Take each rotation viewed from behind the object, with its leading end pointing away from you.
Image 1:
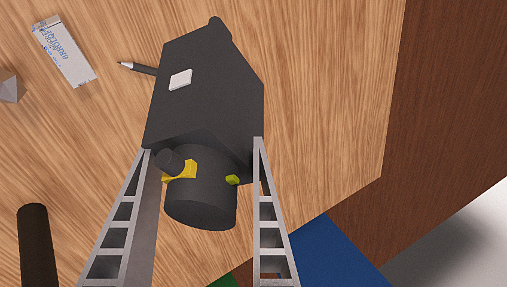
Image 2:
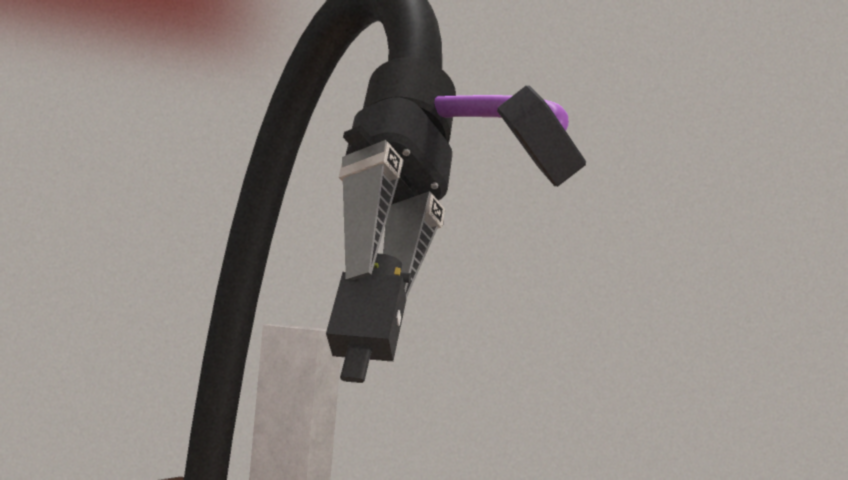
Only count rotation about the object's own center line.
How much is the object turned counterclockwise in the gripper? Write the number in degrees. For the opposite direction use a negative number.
27

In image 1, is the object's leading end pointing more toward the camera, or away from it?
away
